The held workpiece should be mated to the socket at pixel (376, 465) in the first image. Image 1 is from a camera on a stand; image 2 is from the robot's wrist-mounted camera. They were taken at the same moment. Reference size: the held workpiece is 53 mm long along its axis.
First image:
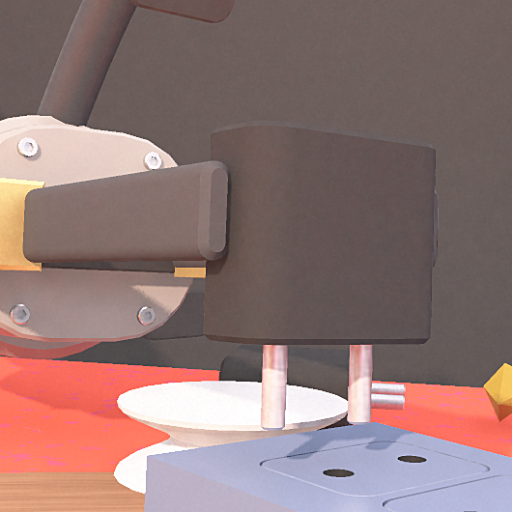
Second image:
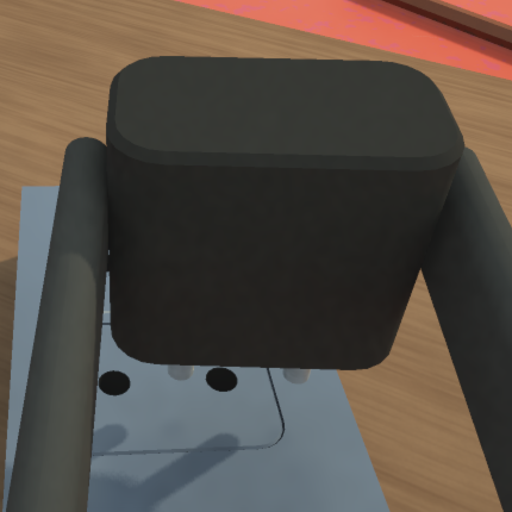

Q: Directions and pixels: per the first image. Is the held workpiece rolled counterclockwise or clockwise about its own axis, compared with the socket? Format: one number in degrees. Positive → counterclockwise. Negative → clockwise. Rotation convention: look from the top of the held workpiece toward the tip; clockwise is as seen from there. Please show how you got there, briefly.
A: Across its tip, its midline runs from [262, 429] to [367, 423]
Matched to the socket, that would run from [266, 430] to [363, 422]
So it's rolled about 6° clockwise
So: -6
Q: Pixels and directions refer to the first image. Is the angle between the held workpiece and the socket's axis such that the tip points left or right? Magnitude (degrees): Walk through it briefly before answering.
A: Tip at [317, 426]
50 mm back along its center line: [326, 153]
If it were straight, that would be at [331, 151]
The difference has a component of 5.6 px left
At about 5.51 px/mm, that's 5.6 / 5.51 = 1.0 mm
Its top leans asin(1.0 / 50) = 1° that way, so its tip points right
So: 1° right
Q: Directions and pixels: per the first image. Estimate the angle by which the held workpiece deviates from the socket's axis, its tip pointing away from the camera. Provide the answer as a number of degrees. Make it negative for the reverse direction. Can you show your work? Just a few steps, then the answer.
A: If it were straight, the held workpiece would be seen about 78° from end-on
It's seen about 83° from end-on
Its top leans 83 - 78 = 5° farther from the camera, so its tip points closer to the camera
So: -5
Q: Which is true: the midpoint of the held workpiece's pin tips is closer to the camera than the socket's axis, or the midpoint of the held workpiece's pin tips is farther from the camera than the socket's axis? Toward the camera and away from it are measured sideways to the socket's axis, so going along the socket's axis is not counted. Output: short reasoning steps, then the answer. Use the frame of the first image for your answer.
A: The first image: tip at [317, 426], socket at [376, 465]
The second image: tip at [237, 373], socket at [168, 381]
Let g be the gap along the axis, d the offset away from the first image's camera, and s the offset to the right in the first image
s ≈ -11.3 mm
In the first image it looks 6.5 mm out along the axis: 0.97 g + 0.24 d + 0.01 s = 6.5
In the second image it looks 2.6 mm out along the axis: 0.66 g - 0.64 d + 0.4 s = 2.6
Solving: g = 7.6 mm, d = -3.3 mm
So: Closer
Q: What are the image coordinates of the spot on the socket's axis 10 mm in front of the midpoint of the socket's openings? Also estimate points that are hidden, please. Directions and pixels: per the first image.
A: [379, 412]
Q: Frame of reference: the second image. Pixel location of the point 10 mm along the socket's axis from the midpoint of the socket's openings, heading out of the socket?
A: [172, 341]
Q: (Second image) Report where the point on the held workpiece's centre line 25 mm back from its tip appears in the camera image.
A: [254, 266]
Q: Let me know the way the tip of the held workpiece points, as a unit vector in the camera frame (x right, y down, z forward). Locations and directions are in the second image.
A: [-0.01, 0.74, 0.67]
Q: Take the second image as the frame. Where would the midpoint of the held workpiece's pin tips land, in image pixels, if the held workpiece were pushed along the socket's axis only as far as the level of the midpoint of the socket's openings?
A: [232, 403]
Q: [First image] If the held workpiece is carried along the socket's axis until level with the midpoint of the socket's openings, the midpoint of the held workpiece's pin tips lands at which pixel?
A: [315, 467]
